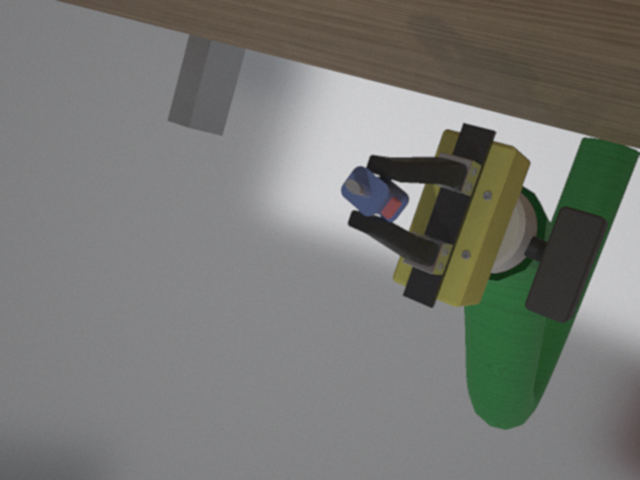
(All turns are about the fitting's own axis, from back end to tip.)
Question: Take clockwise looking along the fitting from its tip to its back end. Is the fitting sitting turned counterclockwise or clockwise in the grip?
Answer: clockwise
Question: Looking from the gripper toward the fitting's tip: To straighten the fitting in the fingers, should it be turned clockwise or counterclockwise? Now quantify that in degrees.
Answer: clockwise, 19.0 degrees
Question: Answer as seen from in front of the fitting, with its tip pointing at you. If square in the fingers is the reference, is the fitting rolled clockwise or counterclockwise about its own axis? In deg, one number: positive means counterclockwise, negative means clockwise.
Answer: -19.0
